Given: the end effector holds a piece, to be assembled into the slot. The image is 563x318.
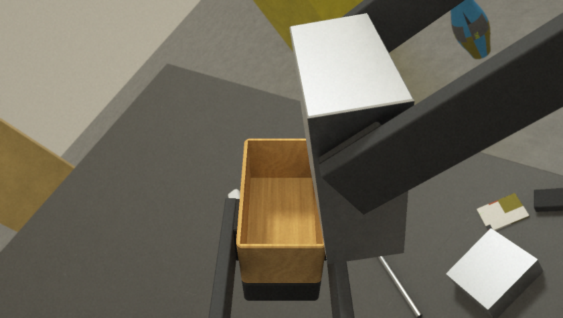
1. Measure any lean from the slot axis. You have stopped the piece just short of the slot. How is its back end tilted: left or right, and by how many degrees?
Left, 9°
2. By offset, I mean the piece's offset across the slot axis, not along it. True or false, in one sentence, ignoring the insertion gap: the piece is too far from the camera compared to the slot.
False, it is not too far from the camera.
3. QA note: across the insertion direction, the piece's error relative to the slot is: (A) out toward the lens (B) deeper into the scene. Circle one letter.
A
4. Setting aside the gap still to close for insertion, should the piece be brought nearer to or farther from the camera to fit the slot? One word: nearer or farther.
farther
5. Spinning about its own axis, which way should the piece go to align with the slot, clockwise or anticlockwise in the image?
It should go clockwise.
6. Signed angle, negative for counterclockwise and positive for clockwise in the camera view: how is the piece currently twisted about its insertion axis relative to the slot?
-4°
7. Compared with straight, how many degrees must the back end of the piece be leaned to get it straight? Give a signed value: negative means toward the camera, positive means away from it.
-4°
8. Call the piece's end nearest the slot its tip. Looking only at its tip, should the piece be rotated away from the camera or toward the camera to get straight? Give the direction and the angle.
Away from the camera, 4°
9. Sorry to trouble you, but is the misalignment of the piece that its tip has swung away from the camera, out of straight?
No
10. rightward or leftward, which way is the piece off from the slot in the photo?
rightward
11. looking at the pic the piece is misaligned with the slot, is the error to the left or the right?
to the right
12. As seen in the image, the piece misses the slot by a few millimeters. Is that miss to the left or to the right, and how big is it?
To the right, 22 mm
